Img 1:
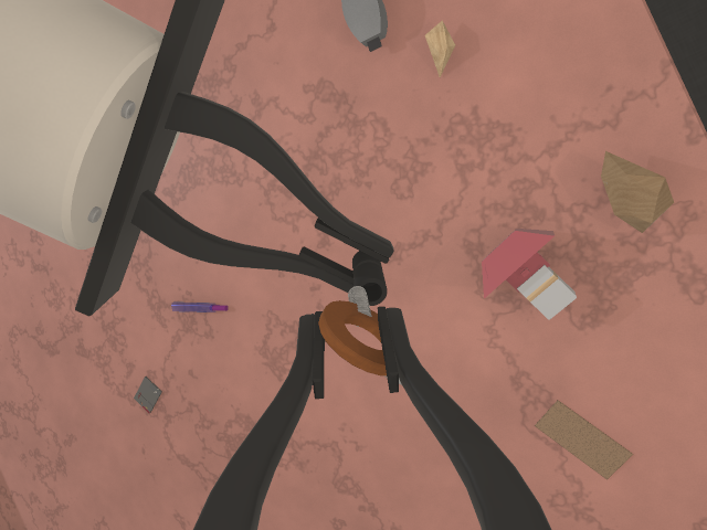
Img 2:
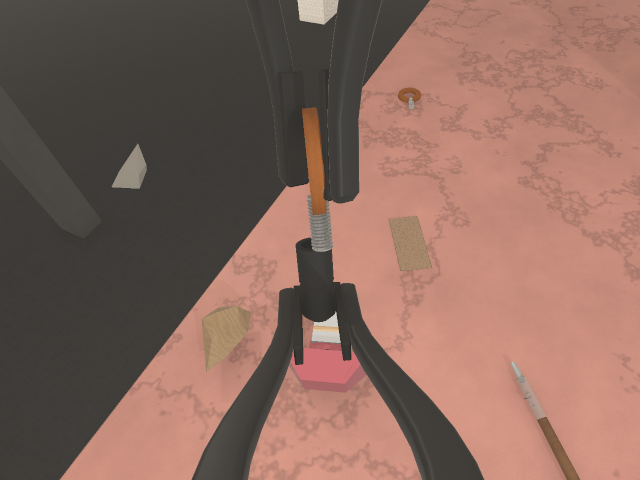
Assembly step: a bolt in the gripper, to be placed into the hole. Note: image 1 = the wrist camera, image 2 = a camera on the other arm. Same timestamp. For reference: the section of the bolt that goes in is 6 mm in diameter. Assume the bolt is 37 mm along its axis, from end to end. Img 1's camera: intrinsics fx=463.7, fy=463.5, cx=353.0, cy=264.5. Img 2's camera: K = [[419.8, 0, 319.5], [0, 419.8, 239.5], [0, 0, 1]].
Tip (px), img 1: (357, 293)
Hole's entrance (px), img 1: (371, 292)
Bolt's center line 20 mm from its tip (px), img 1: (363, 329)
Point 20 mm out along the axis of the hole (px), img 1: (377, 327)
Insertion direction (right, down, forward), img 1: [-0.05, -0.44, 0.90]
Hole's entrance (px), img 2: (313, 243)
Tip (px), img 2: (322, 247)
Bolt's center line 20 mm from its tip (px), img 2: (315, 176)
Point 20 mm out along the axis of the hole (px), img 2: (307, 174)
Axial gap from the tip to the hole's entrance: 0.2 mm
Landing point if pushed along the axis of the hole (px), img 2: (322, 248)
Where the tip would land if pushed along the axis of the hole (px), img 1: (357, 293)
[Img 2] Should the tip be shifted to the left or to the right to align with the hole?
Left
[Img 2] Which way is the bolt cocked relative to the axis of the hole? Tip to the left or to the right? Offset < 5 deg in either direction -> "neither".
neither
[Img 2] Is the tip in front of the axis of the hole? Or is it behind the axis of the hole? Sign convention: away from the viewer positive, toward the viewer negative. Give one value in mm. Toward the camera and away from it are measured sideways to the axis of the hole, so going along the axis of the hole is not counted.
-3.8
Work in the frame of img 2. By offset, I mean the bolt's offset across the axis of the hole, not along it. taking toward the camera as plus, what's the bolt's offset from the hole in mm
+3.8 mm
